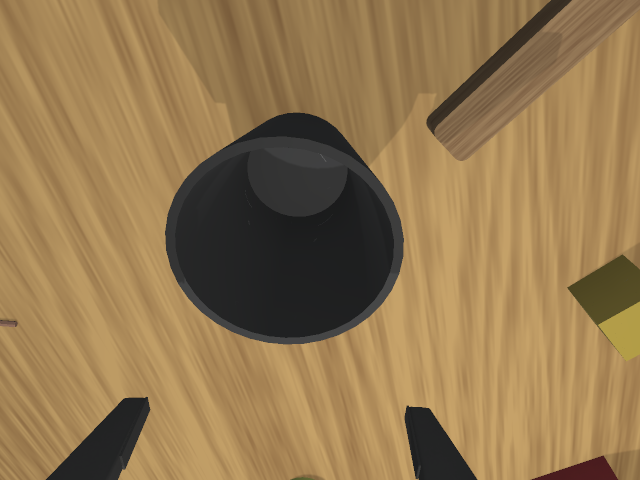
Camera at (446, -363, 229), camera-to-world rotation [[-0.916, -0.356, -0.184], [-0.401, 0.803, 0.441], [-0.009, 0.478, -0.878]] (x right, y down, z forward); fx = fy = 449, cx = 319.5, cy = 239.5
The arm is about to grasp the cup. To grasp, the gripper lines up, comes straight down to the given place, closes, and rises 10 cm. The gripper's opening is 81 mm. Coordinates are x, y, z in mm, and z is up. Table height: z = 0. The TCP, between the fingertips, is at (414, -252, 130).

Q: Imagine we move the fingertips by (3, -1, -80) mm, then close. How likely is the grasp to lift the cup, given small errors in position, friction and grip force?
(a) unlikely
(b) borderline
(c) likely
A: a
